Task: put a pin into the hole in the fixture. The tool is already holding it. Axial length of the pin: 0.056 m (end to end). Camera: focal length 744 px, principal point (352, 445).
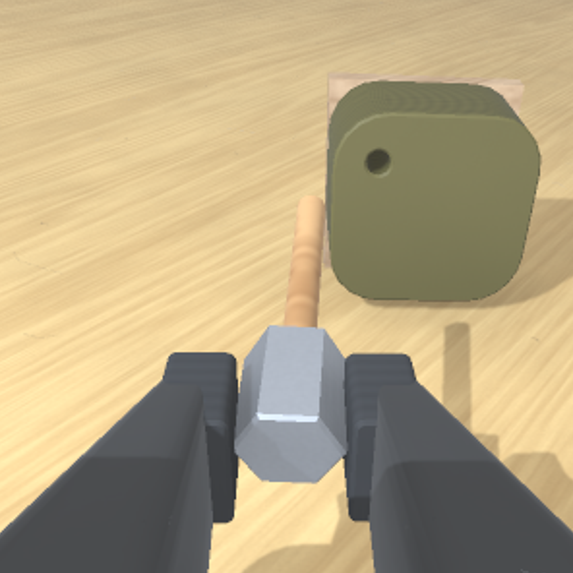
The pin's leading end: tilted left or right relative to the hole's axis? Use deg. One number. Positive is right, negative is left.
6
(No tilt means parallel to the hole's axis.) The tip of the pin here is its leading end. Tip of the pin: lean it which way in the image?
Left
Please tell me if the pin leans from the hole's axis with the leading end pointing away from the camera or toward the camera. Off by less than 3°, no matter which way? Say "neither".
Toward
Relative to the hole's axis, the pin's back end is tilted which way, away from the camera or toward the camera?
Away
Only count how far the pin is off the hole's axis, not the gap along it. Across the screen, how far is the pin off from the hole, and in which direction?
14.1 mm to the left
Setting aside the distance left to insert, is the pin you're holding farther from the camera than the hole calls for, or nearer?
Nearer
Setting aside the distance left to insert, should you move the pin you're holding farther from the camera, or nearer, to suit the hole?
Farther
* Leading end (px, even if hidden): (311, 205)
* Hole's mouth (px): (378, 163)
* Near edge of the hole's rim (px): (377, 151)
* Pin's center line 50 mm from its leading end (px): (291, 417)
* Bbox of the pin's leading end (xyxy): [301, 196, 321, 214]
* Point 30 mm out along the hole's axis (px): (393, 219)
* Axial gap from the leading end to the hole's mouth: 41.7 mm
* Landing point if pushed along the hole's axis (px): (307, 127)
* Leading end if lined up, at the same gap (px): (400, 246)
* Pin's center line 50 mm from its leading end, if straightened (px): (321, 372)
